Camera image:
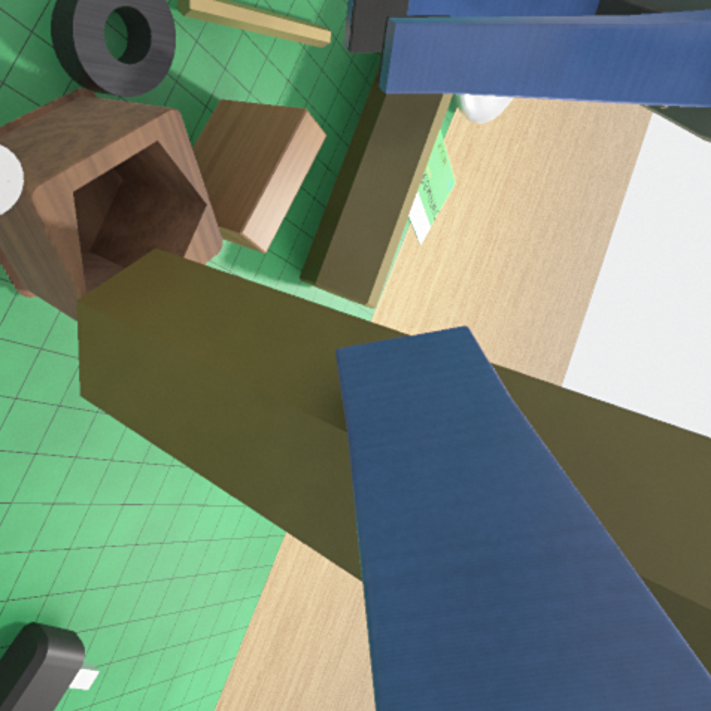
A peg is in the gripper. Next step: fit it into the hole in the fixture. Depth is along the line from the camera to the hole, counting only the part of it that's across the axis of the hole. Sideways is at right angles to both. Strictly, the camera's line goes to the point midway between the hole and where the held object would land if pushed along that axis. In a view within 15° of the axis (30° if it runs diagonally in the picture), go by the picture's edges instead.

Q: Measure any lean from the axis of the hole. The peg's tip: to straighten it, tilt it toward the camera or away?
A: Away, by 3°.

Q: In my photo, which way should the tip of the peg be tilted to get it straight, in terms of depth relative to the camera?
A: Away from the camera

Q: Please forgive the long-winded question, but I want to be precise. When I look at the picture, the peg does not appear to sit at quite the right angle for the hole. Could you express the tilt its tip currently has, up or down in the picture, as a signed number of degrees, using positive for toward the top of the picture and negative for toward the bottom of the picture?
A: -2°

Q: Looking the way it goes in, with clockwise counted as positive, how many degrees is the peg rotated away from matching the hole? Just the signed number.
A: +6

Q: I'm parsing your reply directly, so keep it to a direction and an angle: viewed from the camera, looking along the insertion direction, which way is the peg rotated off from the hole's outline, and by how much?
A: clockwise 6°

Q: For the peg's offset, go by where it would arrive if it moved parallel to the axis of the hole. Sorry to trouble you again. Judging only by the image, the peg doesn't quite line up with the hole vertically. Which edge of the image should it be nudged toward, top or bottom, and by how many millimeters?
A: Top, 23.7 mm

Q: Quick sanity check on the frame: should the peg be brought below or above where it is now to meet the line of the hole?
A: Above
